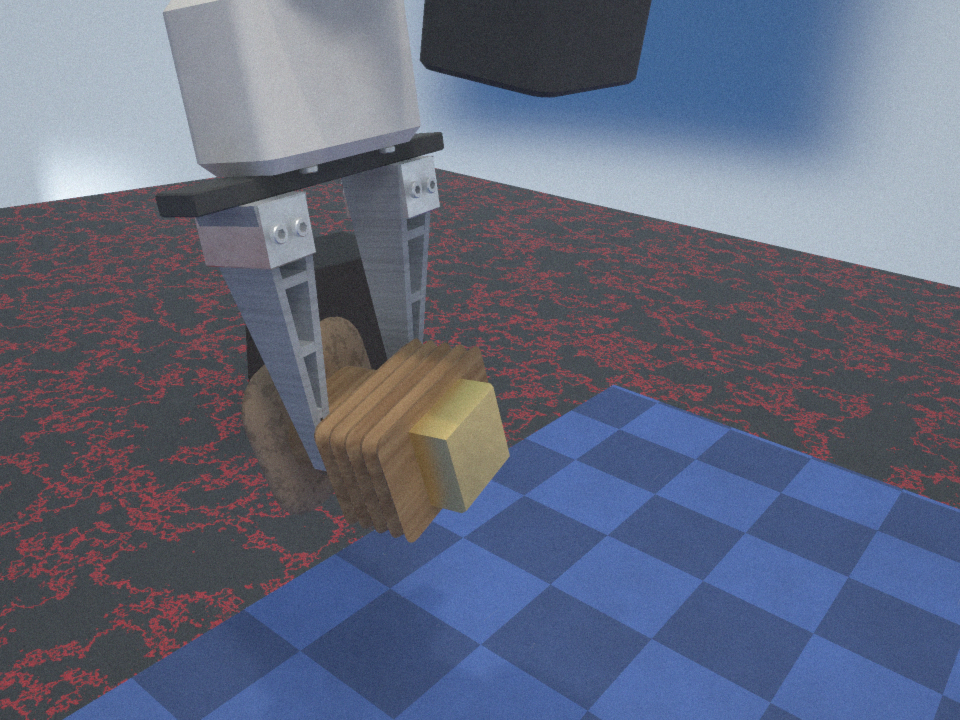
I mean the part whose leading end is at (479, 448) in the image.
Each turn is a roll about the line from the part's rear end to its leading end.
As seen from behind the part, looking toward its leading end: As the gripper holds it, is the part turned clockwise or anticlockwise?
Clockwise

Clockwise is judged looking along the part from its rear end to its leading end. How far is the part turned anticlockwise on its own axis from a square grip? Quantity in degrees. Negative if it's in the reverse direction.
-12
